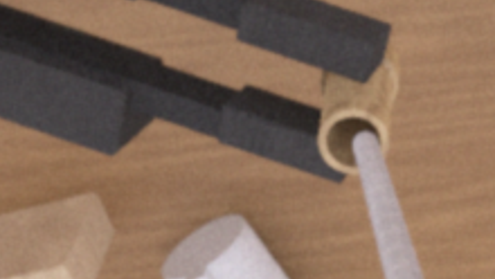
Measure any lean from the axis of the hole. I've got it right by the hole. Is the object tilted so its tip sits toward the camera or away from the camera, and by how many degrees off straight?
Tip away from the camera, 15°

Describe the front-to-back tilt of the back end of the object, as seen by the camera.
Leaning toward the camera

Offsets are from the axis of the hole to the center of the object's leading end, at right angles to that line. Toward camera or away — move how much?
10 mm away from the camera.

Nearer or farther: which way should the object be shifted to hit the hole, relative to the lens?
Farther

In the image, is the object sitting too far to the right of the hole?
Yes

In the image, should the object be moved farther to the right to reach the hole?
No

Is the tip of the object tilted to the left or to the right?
The tip is tilted to the left.

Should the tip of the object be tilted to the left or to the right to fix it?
The tip should be tilted to the right.

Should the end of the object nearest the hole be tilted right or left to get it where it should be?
right
